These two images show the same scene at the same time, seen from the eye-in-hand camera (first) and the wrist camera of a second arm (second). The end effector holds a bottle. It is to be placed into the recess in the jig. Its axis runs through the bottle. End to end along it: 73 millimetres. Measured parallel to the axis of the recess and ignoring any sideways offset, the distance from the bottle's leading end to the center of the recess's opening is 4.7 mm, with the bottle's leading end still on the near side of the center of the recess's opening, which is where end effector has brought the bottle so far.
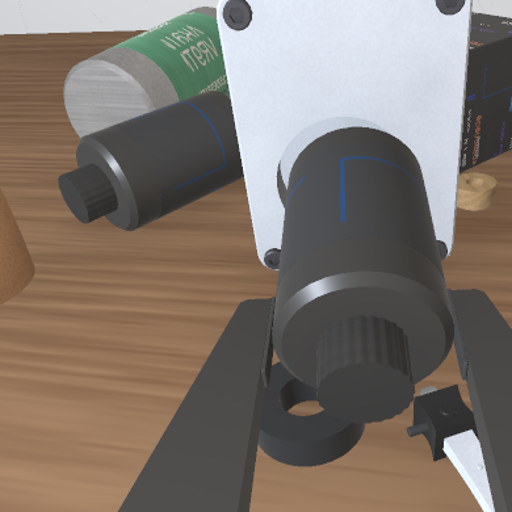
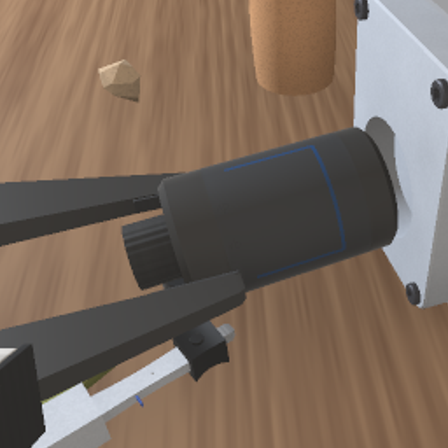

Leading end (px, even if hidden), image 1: [355, 186]
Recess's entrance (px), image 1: [343, 183]
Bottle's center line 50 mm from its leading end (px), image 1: [361, 310]
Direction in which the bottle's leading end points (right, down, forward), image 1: [0.01, -0.70, 0.71]
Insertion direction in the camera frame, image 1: [0.02, -0.63, 0.78]
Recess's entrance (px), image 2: [385, 177]
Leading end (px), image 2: [375, 184]
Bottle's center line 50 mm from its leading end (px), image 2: [213, 233]
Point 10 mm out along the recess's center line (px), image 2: [355, 184]
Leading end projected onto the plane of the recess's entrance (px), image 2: [390, 181]
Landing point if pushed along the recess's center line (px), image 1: [354, 178]

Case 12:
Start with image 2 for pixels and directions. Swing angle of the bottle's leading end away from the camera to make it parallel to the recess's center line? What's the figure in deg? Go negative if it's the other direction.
3.5

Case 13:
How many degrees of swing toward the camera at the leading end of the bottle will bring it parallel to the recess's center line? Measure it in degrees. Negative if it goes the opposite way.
-3.5

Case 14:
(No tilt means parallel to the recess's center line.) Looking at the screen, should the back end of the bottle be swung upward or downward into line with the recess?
upward

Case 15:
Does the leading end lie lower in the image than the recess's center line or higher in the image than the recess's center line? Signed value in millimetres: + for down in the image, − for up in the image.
1

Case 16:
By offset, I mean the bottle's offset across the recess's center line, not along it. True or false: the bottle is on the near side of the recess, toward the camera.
True

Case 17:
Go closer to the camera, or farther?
Farther.

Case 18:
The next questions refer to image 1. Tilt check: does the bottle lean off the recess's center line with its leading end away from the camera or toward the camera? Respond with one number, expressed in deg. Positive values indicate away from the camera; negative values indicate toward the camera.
-5.5

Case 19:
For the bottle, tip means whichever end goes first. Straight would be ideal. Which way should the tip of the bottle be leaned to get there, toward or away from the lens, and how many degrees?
Away from the lens, 5.5°
